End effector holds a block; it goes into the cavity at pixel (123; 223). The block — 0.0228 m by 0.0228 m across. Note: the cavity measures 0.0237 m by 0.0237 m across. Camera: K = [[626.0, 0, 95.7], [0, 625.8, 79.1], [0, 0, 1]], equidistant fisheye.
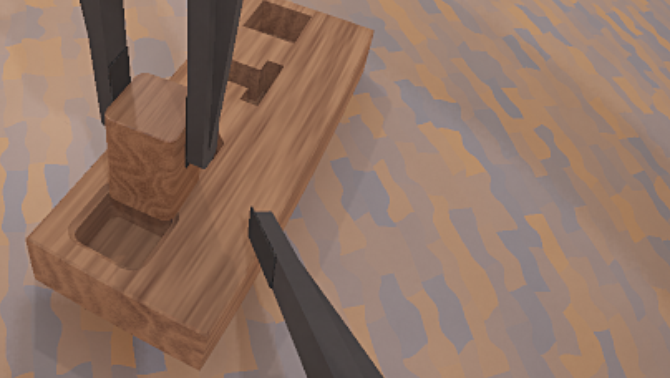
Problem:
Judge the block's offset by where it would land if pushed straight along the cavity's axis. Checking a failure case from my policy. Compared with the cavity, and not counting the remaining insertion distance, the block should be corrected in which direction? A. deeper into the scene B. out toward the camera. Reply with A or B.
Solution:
B

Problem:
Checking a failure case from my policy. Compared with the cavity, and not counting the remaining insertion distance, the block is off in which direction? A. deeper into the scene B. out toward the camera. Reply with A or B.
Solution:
A

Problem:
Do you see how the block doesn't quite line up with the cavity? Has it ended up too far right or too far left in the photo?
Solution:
It's ended up too far right.

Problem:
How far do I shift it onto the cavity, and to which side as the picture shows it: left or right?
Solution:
10 mm to the left
